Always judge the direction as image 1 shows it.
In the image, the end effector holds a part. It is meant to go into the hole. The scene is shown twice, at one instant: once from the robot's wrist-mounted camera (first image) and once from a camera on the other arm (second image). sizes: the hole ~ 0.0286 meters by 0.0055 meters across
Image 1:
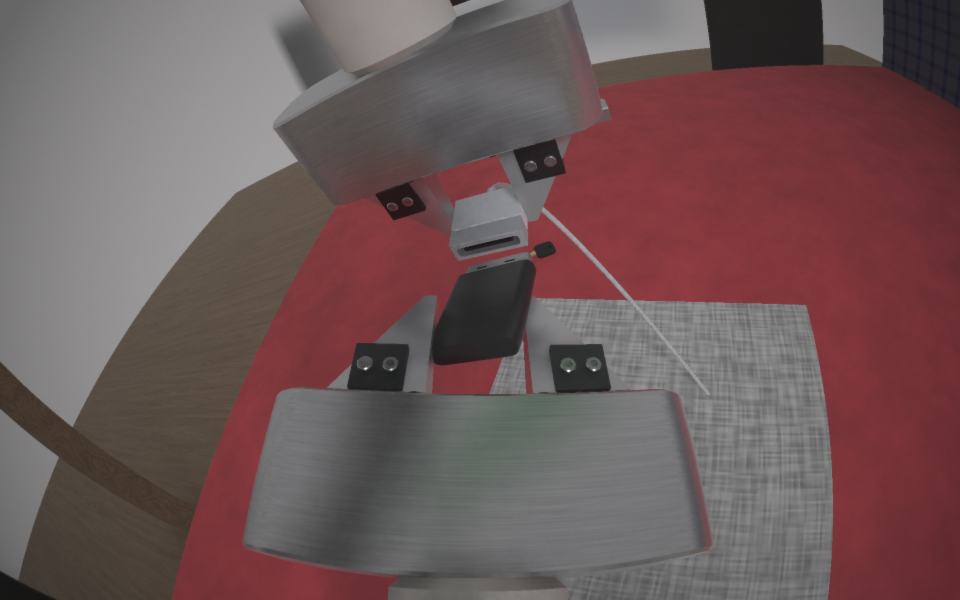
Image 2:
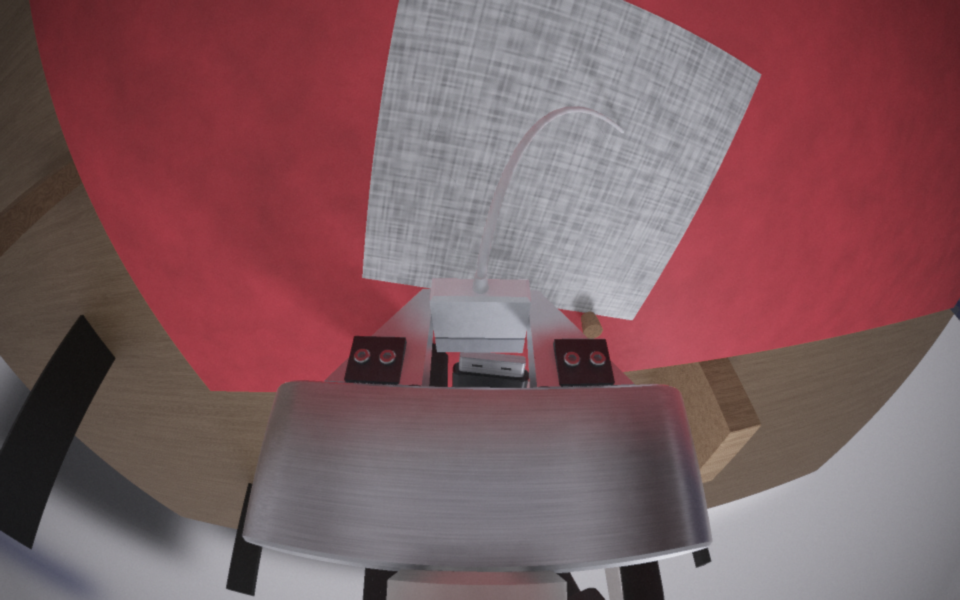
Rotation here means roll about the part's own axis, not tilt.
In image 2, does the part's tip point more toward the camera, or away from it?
Toward
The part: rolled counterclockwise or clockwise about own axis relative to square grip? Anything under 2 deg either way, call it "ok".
Counterclockwise
